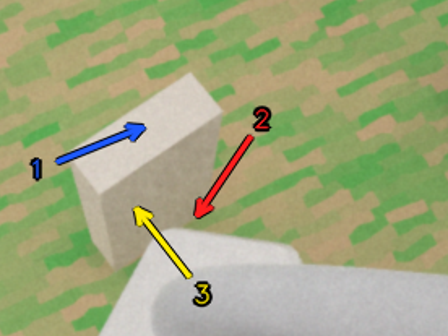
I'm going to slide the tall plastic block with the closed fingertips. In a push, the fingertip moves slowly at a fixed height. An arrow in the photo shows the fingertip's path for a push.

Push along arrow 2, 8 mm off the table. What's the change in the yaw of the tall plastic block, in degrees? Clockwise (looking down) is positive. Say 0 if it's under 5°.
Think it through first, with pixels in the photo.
The push goes from (250, 137) to (197, 214).
In the photo, it goes mostly down.
The center of mass is at (148, 185). Projected to the push's height, it's at (149, 218).
The push's line passes right of the center of mass.
Pushing down, right of the center of mass, turns it clockwise.
Answer: 40
